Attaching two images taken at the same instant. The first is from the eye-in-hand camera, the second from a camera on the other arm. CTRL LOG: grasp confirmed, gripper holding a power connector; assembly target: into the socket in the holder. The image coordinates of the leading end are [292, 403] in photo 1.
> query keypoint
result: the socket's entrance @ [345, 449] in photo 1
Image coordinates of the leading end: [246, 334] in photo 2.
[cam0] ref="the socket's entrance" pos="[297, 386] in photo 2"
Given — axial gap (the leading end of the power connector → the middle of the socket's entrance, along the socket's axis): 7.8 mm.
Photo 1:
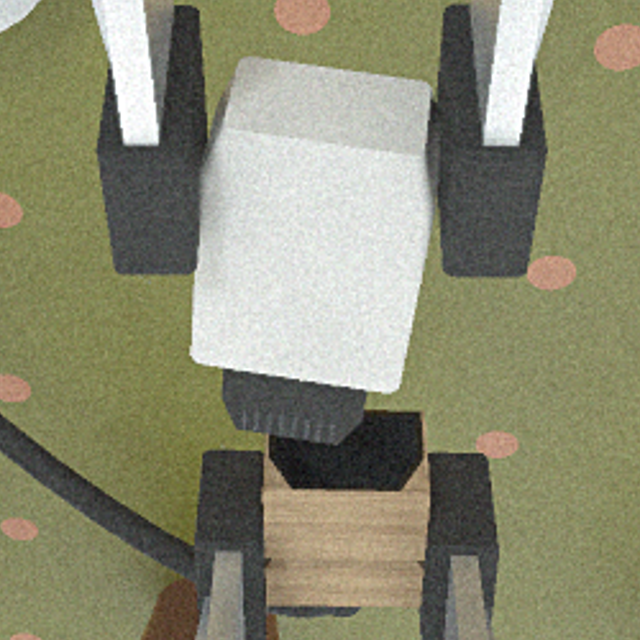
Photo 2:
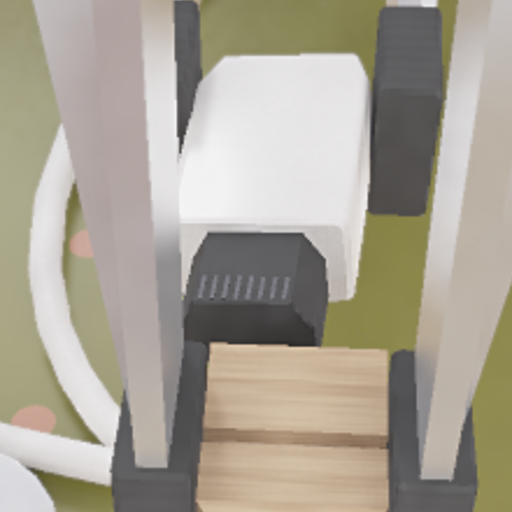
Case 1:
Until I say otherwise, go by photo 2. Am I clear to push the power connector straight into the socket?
No. Tilt the power connector's rear end 4.9 degrees left and 2.8 degrees farther from the camera, pivoting on its leading end. Twist it 6.7 degrees counterclockwise, as seen from its rear end. Move the power connector 6.1 mm right. Then guide it straight in.
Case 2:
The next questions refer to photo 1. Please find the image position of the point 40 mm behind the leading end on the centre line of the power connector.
[326, 131]
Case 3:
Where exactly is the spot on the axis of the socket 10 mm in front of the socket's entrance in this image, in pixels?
[347, 391]
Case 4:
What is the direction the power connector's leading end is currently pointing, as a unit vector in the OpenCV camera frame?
[-0.05, 0.68, 0.73]
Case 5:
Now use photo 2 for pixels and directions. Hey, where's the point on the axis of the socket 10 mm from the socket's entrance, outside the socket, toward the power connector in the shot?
[300, 322]
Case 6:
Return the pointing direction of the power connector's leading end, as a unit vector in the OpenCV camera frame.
[-0.15, 0.84, -0.52]
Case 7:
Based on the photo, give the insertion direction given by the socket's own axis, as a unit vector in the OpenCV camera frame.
[-0.06, 0.82, -0.56]
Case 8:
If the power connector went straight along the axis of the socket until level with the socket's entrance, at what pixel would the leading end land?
[242, 384]
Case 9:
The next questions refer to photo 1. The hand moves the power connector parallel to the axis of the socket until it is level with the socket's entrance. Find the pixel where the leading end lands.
[293, 448]
